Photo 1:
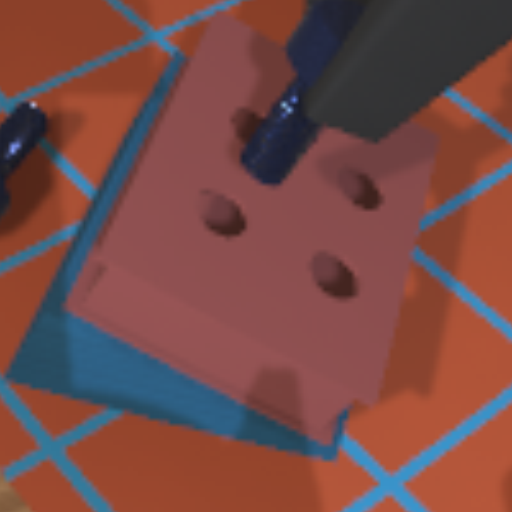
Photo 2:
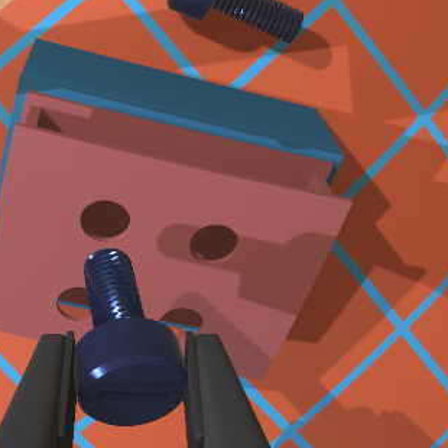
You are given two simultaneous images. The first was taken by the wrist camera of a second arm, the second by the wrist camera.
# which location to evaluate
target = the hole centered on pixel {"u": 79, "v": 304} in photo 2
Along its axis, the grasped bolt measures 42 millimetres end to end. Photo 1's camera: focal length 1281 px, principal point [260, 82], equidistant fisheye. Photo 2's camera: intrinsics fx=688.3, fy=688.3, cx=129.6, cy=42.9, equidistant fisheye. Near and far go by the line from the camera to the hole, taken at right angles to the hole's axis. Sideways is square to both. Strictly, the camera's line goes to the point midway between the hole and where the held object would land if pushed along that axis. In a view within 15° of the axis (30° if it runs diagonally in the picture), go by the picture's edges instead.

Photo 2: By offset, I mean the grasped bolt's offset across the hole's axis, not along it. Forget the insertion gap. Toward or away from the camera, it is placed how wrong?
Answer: Too much toward the camera

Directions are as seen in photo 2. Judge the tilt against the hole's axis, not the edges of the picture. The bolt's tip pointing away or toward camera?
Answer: toward

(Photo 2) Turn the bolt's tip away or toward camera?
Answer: away

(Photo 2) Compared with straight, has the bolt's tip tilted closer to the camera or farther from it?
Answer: Closer to the camera.

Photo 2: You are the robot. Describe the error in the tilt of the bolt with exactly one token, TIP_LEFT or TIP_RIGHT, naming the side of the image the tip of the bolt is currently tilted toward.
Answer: TIP_LEFT

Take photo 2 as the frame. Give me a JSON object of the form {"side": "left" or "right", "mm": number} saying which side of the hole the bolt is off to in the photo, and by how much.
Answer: {"side": "right", "mm": 6.4}
